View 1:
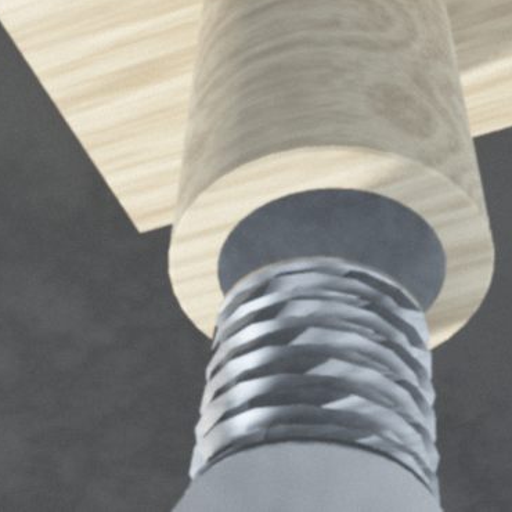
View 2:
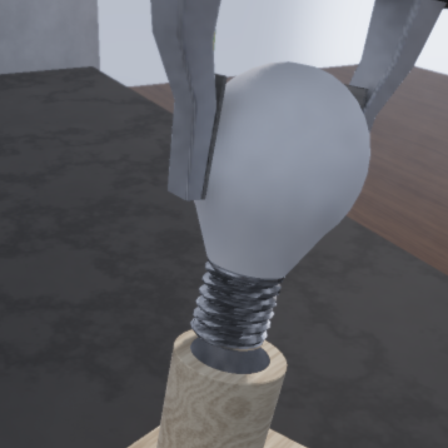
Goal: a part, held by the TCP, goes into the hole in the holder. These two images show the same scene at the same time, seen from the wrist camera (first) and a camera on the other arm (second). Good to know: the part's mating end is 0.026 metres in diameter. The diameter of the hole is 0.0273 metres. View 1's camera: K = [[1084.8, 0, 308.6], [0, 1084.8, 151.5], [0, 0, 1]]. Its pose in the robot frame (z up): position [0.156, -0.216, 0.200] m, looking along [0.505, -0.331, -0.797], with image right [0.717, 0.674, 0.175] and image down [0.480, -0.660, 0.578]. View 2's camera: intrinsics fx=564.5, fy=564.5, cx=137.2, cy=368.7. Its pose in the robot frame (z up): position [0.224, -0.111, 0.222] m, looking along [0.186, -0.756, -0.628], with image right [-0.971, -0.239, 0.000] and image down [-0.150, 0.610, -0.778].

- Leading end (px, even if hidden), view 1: (321, 328)
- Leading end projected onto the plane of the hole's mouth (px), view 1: (321, 300)
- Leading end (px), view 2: (226, 334)
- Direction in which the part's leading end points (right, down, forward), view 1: [0.05, -0.62, 0.78]
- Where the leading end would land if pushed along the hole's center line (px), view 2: (224, 345)
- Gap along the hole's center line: 4.4 mm
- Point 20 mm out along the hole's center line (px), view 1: (336, 411)

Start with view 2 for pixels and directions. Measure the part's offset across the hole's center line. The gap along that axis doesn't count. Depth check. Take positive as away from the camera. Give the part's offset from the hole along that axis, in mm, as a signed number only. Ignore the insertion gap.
+4.3

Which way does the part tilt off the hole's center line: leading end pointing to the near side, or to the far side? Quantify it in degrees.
1° to the near side

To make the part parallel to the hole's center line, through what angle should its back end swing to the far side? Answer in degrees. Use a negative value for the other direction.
-1
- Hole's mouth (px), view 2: (230, 352)
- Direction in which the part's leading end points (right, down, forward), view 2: [-0.17, 0.85, 0.49]
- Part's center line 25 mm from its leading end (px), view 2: (246, 265)
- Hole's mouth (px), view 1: (331, 273)
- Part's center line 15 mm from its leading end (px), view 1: (316, 433)
